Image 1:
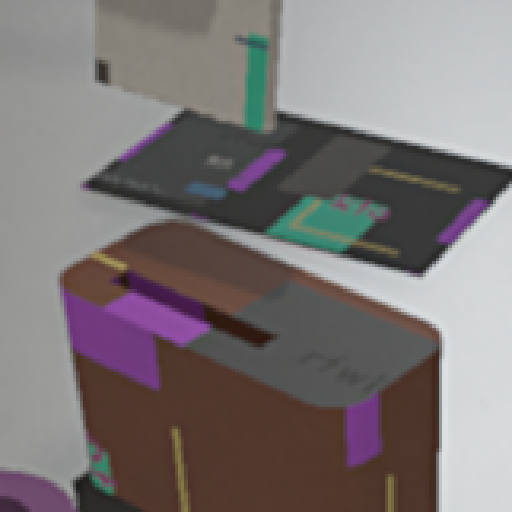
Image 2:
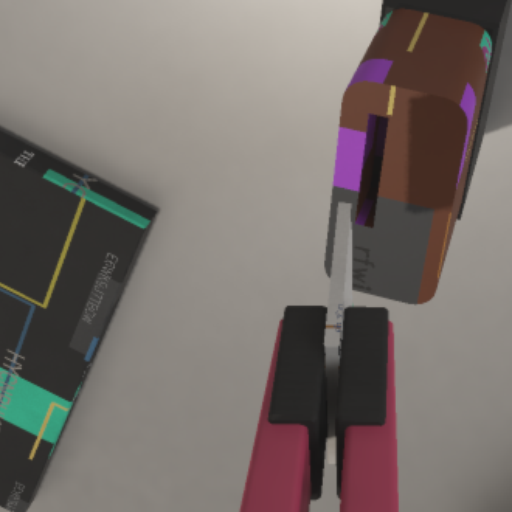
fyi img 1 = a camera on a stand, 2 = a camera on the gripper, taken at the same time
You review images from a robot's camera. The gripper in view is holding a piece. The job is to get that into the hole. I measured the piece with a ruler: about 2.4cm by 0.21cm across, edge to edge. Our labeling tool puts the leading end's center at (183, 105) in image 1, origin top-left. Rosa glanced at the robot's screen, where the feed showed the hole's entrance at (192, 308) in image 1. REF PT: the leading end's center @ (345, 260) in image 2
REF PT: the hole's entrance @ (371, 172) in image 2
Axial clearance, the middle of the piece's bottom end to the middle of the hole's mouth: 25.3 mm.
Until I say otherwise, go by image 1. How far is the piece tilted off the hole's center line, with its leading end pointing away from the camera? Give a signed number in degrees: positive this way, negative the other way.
-9
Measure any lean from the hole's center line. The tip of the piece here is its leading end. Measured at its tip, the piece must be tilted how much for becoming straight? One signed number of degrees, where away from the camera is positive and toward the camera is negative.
+9°
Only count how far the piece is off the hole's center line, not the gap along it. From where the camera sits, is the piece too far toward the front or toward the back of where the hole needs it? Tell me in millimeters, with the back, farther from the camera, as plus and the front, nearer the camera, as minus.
+1.2 mm
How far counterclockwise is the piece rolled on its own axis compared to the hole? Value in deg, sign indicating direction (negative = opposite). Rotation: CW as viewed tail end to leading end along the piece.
6
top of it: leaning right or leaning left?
right
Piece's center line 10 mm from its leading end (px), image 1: (186, 13)
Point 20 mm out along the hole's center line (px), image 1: (175, 155)
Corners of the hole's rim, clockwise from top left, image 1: (108, 281), (128, 269), (279, 336), (259, 349)
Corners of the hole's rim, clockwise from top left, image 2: (368, 113), (388, 117), (373, 228), (354, 223)
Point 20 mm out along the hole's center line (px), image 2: (343, 237)
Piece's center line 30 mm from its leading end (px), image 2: (334, 397)
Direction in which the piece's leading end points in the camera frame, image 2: [0.01, -0.56, 0.83]
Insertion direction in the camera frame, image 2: [0.21, -0.53, 0.82]
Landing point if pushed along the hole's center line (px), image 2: (380, 175)
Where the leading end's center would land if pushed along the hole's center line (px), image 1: (202, 302)
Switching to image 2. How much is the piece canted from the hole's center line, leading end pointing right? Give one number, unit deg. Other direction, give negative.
-11
